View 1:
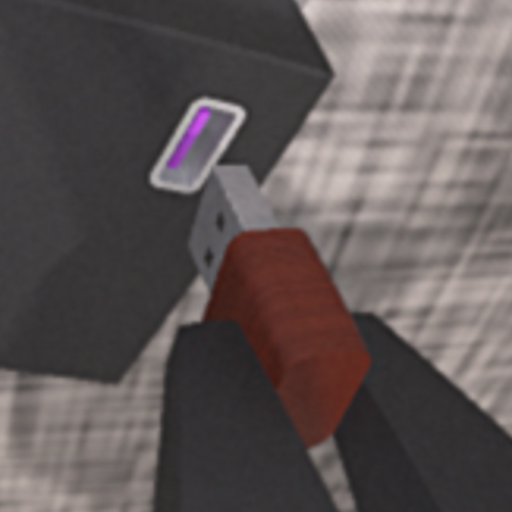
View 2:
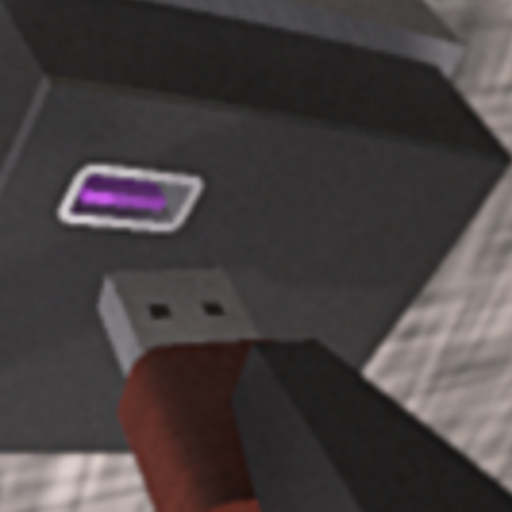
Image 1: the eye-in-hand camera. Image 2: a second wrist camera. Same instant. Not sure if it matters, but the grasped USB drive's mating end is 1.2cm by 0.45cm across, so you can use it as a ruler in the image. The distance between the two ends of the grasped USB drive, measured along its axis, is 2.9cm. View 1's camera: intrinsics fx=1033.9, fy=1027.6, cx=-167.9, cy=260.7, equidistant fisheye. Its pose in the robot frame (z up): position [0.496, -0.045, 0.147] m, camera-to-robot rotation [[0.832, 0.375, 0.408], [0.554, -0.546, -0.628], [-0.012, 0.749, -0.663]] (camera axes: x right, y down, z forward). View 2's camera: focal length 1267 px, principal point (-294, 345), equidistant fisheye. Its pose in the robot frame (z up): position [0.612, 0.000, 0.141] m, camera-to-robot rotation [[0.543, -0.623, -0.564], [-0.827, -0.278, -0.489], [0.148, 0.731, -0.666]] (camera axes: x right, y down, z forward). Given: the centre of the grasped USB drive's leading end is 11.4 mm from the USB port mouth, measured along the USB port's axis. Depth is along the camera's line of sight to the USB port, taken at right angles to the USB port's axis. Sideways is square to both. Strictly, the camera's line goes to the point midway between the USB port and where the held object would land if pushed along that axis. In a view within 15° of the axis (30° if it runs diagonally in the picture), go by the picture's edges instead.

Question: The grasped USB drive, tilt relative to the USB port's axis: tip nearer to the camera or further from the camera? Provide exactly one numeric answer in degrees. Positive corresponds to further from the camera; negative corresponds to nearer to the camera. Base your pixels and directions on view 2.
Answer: 6.3

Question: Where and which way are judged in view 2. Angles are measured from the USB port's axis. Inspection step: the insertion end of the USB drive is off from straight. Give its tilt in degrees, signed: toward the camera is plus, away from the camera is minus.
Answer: -6.3°
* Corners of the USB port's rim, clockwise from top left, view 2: (87, 172), (194, 185), (172, 224), (66, 213)
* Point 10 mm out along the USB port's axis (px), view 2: (171, 269)
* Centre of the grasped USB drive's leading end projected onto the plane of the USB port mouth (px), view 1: (193, 138)
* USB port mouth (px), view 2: (131, 199)

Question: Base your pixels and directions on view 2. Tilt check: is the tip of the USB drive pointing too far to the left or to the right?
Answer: right

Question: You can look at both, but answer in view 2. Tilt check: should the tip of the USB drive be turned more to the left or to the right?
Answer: left

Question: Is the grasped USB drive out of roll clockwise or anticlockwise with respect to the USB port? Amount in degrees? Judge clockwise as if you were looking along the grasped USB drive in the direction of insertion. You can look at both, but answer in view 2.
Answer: 12.6° anticlockwise
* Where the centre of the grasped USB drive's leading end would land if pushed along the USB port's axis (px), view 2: (117, 205)
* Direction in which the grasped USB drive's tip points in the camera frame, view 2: [-0.06, -0.69, 0.72]
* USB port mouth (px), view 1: (196, 147)
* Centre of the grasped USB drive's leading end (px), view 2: (161, 287)
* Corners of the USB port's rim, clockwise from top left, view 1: (200, 104), (238, 113), (192, 187), (155, 179)
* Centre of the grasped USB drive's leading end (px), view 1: (216, 205)
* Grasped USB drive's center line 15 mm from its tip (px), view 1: (261, 299)
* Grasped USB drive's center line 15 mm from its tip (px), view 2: (215, 404)
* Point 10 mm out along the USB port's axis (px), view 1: (216, 205)

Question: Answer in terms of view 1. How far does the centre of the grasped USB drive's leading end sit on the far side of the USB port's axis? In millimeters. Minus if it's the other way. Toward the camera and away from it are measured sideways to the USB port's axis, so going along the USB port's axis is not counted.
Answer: -1.6
